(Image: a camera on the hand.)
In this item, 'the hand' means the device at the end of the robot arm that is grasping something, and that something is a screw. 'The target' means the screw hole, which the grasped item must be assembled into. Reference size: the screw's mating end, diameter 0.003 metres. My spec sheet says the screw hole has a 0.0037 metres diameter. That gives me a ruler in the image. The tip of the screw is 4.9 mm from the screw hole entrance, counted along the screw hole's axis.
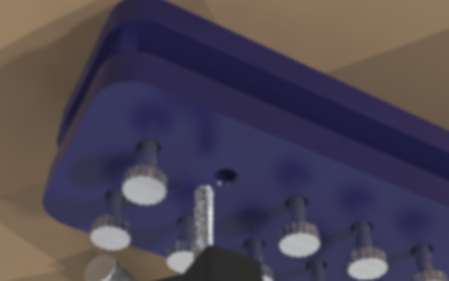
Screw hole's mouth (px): (225, 177)
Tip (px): (204, 191)
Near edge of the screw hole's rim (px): (225, 170)
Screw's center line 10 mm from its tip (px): (202, 237)
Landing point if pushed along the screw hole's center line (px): (205, 170)
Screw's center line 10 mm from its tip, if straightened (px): (202, 237)
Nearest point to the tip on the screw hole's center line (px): (225, 198)
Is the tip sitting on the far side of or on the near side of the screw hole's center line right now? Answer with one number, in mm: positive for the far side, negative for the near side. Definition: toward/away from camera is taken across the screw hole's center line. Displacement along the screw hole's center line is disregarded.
-1.9
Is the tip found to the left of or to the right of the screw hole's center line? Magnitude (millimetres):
Left, 3.7 mm
